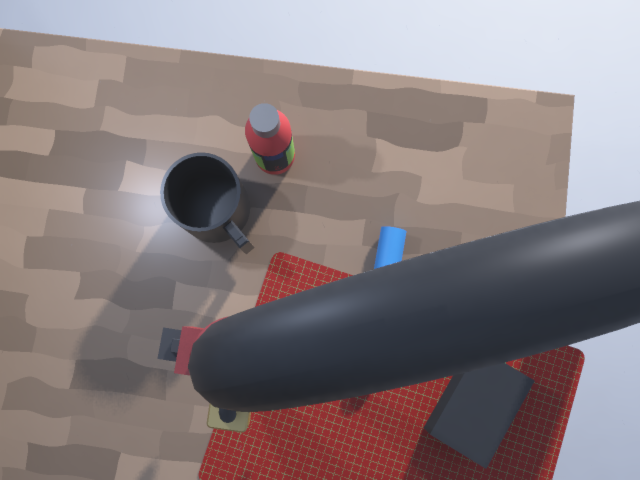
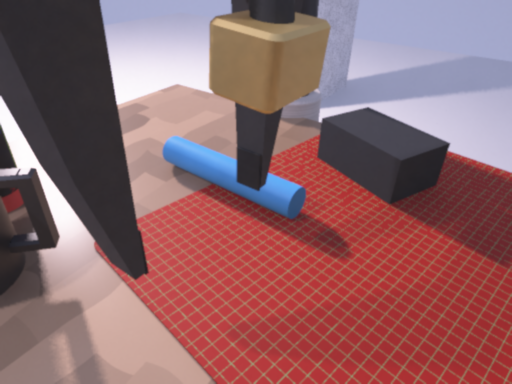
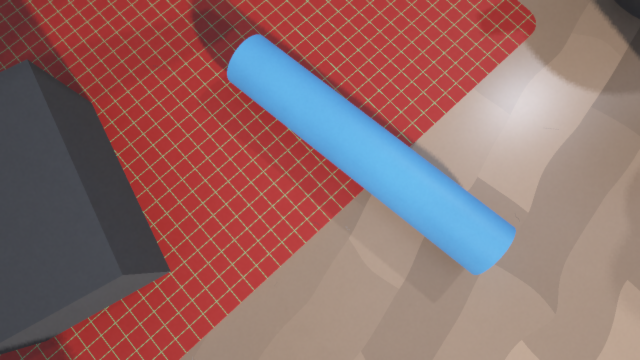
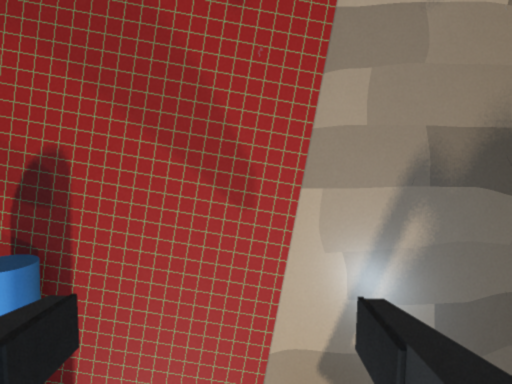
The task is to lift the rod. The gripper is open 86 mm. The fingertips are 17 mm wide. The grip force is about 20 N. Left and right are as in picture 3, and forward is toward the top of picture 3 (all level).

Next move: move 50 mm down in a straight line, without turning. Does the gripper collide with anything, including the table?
No
